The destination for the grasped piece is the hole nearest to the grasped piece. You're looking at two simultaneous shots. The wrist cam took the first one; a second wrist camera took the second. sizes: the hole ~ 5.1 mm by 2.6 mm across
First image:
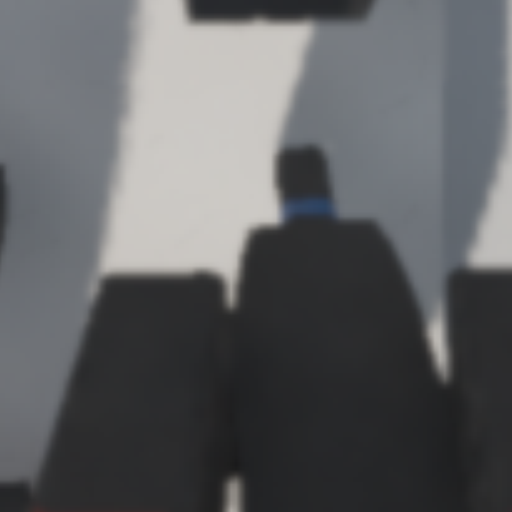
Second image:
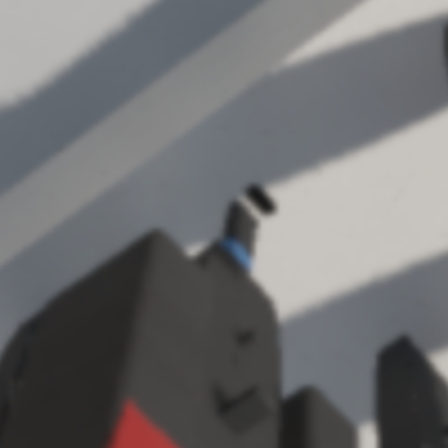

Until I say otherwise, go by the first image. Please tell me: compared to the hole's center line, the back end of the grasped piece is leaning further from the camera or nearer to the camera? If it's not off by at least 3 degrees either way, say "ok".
ok
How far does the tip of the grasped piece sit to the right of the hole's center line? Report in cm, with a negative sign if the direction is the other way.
-0.02
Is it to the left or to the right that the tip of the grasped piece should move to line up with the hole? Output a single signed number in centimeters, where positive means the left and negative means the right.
-0.02
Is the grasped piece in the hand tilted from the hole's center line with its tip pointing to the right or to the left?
Left
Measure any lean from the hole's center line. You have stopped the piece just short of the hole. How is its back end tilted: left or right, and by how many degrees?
Right, 5°
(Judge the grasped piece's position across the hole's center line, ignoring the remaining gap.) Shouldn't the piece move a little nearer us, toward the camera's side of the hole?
No
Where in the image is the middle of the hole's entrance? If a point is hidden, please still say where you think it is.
[301, 182]
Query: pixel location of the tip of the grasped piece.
[299, 156]
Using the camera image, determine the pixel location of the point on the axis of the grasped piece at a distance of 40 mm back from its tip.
[346, 479]
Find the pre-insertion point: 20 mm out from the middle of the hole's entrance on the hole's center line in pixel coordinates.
[296, 315]
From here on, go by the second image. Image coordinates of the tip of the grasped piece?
[243, 214]
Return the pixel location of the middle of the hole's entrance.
[260, 200]
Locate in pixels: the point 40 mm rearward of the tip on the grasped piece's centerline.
[203, 434]
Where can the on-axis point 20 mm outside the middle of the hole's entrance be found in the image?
[257, 302]
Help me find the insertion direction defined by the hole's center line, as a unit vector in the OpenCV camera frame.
[-0.02, -0.38, 0.93]
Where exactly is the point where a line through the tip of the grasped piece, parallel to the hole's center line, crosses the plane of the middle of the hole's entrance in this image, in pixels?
[243, 213]
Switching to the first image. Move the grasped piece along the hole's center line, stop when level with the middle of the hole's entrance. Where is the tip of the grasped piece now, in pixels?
[299, 155]
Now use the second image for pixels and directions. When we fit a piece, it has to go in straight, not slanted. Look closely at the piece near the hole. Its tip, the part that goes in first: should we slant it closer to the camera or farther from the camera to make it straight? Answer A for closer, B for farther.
A
